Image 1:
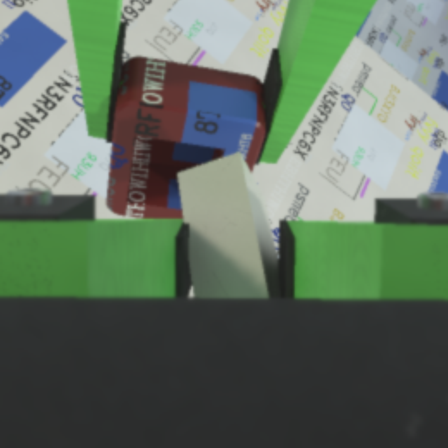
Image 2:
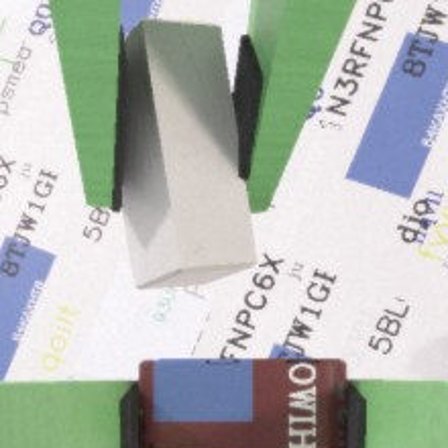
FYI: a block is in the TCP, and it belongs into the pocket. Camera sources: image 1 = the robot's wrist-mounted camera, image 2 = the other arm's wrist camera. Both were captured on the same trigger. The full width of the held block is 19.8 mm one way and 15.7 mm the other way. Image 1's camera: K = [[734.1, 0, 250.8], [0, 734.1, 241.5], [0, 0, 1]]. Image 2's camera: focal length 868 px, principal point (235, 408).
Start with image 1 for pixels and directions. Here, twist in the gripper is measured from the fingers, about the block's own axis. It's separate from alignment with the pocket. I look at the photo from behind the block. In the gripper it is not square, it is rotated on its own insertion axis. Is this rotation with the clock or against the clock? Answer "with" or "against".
against
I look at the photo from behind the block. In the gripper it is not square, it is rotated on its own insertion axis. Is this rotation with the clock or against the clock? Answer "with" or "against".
against
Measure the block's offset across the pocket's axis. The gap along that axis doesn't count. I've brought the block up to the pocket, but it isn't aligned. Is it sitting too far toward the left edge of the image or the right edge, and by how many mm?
The right edge, 12.6 mm
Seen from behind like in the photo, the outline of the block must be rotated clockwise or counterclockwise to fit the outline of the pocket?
clockwise
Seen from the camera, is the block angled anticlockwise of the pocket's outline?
Yes
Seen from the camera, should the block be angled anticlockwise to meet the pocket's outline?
No
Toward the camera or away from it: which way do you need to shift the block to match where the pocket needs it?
Away
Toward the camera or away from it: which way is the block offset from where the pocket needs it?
Toward
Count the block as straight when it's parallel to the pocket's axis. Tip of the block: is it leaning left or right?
Left.
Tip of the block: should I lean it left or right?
Right.
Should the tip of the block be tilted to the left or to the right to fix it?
The tip should be tilted to the right.
